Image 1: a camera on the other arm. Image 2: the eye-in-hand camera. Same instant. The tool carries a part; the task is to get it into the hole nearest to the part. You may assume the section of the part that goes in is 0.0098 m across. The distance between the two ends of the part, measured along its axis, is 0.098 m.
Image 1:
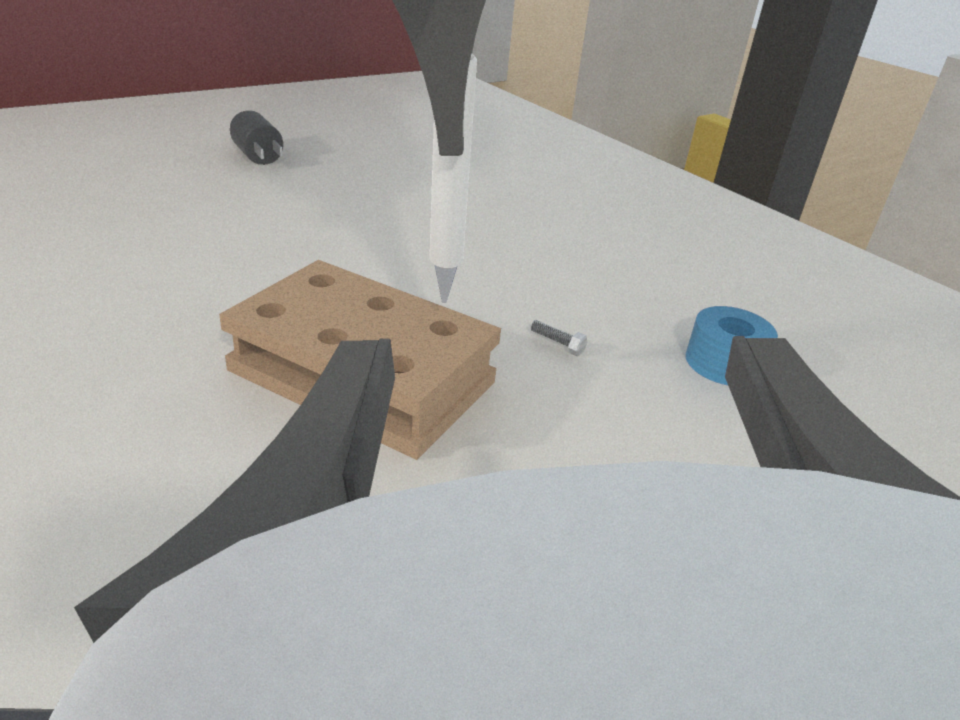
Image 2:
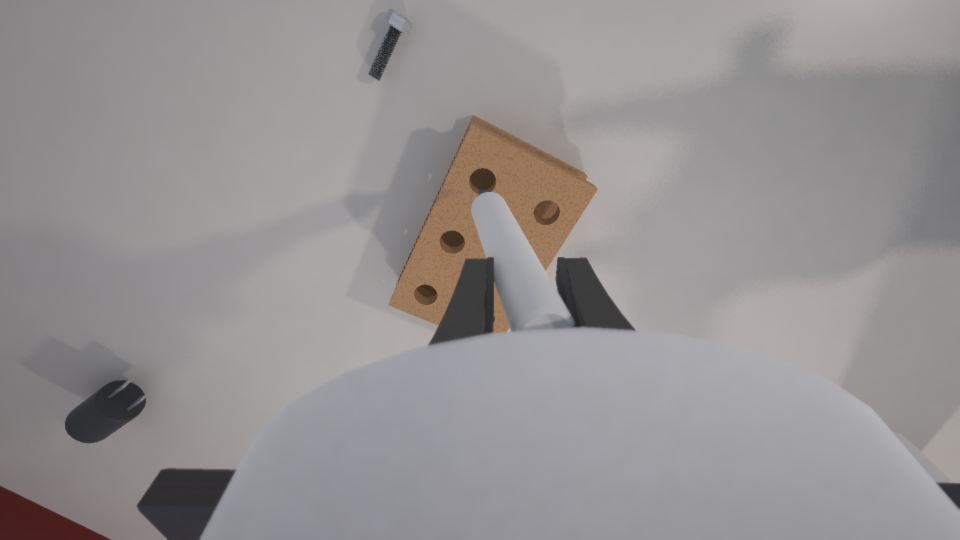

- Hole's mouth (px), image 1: [443, 328]
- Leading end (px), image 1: [444, 301]
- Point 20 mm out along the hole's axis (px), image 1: [446, 285]
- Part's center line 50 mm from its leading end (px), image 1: [449, 191]
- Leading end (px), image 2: [480, 191]
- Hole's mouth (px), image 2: [482, 181]
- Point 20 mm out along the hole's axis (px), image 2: [482, 196]
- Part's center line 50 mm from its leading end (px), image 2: [503, 241]
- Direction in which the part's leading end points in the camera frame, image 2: [-0.13, -0.46, 0.88]
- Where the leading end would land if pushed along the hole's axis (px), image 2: [481, 183]
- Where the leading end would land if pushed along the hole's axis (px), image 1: [442, 327]
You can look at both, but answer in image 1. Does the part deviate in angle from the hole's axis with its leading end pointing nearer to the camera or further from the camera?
Further
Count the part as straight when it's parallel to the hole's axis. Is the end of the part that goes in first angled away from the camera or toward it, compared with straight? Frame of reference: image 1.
away
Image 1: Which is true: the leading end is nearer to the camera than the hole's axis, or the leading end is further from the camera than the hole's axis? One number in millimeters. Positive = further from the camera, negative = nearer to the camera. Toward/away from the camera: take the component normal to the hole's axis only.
0.6
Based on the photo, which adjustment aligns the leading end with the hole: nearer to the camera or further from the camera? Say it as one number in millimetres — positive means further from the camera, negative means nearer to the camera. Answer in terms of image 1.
-0.6
